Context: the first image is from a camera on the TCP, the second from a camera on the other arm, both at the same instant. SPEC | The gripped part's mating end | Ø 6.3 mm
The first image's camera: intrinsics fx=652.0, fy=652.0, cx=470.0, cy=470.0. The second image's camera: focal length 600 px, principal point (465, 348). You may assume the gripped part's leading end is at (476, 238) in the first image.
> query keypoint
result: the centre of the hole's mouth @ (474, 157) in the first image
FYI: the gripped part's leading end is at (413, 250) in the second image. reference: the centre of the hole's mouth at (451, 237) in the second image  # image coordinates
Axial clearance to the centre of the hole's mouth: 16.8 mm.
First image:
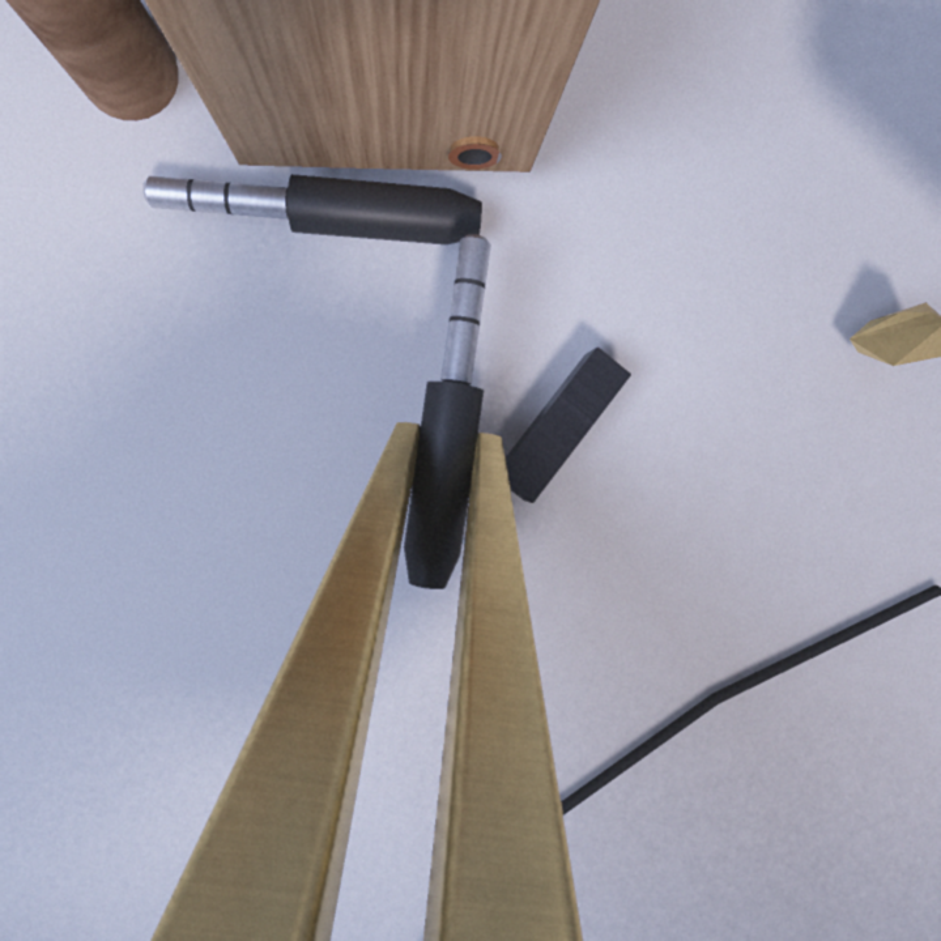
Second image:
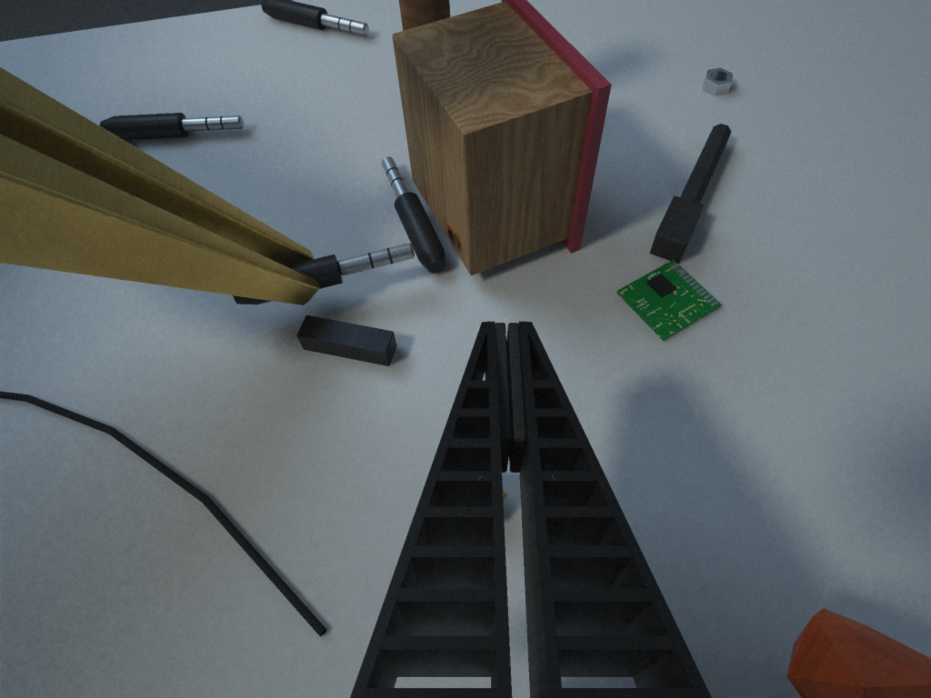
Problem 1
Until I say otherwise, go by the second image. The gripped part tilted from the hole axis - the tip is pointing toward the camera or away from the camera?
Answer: Toward
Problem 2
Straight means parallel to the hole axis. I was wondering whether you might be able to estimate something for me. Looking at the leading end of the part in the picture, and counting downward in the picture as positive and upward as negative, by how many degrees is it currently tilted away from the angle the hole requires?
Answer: +6°
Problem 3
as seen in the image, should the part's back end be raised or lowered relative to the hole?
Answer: it should be lowered.
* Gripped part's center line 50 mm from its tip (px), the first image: (441, 484)
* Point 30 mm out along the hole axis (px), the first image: (477, 305)
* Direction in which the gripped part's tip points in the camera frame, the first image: [0.14, -0.99, -0.01]
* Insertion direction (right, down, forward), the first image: [-0.02, -1.00, -0.01]
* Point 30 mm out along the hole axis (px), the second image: (382, 263)
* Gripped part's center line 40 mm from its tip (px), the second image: (313, 274)
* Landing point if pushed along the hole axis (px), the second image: (451, 235)
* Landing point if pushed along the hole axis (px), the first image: (474, 154)
